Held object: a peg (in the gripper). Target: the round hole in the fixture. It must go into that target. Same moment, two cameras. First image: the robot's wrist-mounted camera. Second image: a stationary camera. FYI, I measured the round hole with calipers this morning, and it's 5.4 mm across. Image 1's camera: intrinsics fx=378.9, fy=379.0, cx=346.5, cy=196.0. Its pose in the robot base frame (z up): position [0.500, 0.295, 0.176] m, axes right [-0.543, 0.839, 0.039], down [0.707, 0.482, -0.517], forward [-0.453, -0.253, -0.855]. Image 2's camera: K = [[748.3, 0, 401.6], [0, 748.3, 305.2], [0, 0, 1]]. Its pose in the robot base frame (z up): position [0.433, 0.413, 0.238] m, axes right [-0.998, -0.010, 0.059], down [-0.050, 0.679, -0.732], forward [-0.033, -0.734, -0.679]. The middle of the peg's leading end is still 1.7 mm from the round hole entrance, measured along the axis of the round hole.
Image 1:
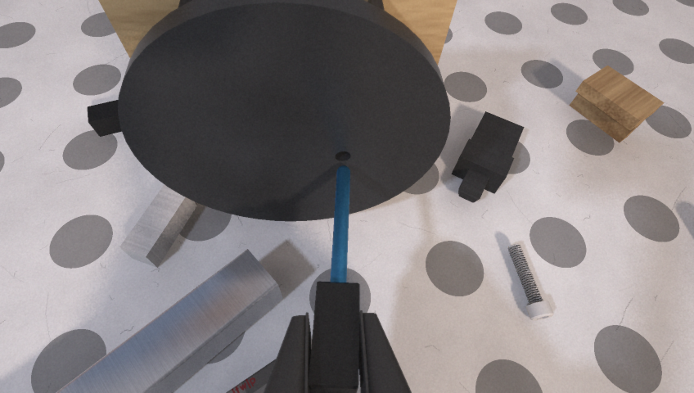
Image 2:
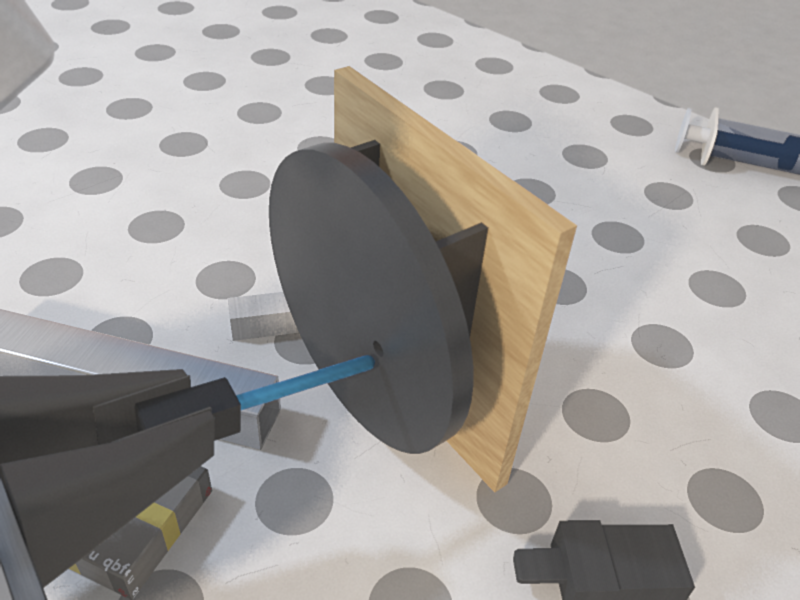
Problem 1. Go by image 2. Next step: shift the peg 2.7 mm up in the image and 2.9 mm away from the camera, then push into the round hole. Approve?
Not yet. That move goes the wrong way. Tilt the peg's rear end 8.2° down in the image, pivoting on its leading end. Shift the peg 2.7 mm up in the image and 2.9 mm toward the camera. Then guide it straight in.
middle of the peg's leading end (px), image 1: [343, 167]
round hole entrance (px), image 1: [342, 156]
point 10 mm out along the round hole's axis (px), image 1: [344, 180]
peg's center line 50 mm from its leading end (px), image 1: [337, 308]
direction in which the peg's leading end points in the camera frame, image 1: [0.03, -0.80, 0.59]
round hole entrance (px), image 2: [378, 348]
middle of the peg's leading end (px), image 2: [373, 360]
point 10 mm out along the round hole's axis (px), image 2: [350, 362]
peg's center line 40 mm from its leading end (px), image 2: [250, 399]
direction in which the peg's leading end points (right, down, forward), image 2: [0.85, -0.24, 0.47]
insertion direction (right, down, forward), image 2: [0.80, -0.37, 0.47]
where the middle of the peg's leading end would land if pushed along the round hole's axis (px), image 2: [378, 358]
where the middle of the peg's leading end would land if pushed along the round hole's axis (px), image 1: [343, 163]
